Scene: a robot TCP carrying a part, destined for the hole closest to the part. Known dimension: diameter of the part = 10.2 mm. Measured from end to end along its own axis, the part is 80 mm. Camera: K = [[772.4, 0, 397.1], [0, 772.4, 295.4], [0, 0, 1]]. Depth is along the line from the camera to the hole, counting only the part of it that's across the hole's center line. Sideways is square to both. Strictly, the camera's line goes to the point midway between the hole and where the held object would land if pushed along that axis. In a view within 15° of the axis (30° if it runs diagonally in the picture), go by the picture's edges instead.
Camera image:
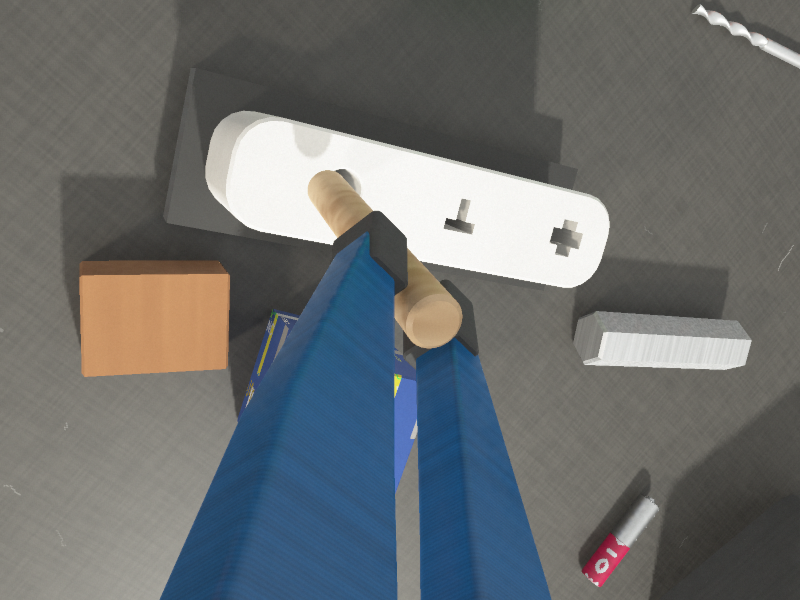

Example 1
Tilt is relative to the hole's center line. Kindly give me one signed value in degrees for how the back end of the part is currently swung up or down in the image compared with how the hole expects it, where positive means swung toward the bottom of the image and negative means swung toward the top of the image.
+9°

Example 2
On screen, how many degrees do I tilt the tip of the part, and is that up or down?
9°, down

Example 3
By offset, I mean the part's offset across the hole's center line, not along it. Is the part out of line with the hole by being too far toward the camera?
Yes

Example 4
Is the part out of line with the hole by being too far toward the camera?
Yes

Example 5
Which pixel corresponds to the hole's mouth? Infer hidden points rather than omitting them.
(342, 189)

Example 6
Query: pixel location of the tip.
(326, 188)

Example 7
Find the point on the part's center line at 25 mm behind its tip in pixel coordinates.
(351, 219)

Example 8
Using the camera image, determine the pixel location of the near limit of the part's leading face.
(311, 182)

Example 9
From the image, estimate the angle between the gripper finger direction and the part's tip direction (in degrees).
21

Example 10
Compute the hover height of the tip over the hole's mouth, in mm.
8.1

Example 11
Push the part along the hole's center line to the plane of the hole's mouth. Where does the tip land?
(317, 184)
